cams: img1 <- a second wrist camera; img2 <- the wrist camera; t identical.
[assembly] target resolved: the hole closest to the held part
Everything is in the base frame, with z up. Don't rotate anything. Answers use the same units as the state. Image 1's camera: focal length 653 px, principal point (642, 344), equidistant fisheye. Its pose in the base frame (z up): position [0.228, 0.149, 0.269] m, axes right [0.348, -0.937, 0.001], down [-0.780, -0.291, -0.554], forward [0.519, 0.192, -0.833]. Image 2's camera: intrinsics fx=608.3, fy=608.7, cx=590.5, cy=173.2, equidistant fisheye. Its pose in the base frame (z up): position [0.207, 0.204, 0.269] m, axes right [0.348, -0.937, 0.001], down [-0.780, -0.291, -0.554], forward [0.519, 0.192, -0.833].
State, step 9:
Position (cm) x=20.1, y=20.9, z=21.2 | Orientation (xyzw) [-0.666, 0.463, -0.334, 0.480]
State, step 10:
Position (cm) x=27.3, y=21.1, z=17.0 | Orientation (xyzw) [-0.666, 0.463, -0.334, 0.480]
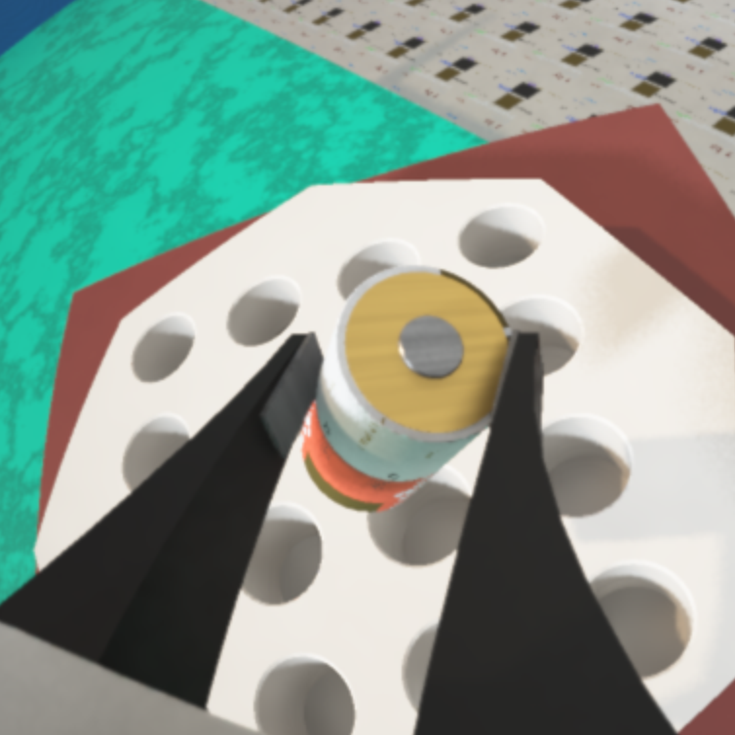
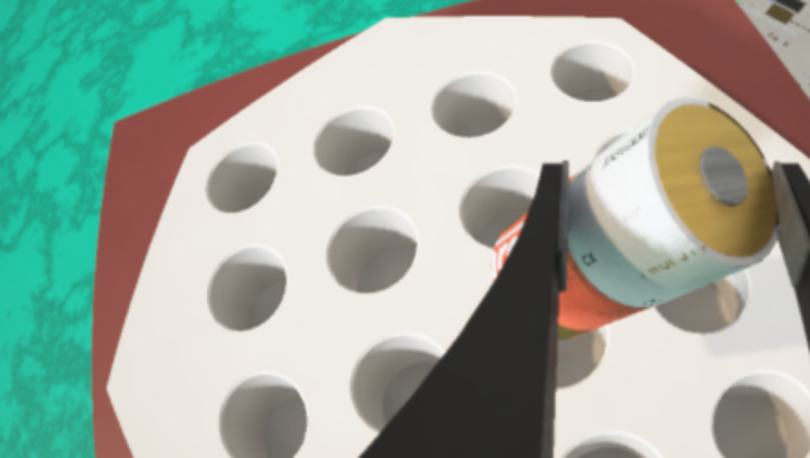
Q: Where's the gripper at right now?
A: x=27.3, y=21.1, z=17.0
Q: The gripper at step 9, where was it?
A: x=20.1, y=20.9, z=21.2
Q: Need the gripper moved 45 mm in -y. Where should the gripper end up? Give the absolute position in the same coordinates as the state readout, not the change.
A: x=27.3, y=16.6, z=17.0
